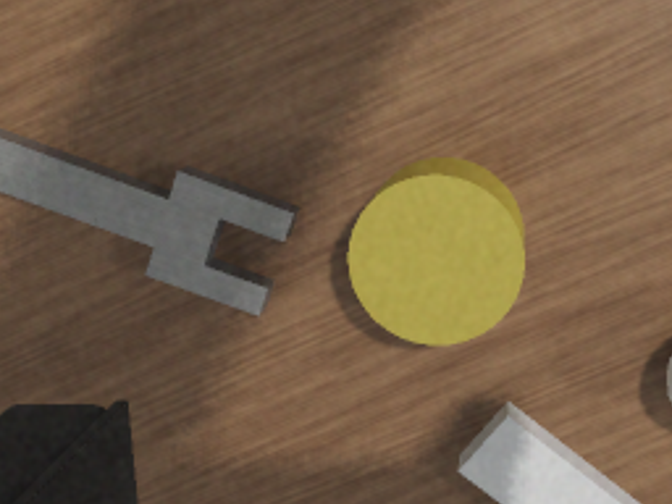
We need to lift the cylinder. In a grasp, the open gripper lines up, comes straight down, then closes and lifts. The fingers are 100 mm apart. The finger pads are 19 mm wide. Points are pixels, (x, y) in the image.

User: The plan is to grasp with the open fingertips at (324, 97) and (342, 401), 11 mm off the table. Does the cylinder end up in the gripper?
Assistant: No.
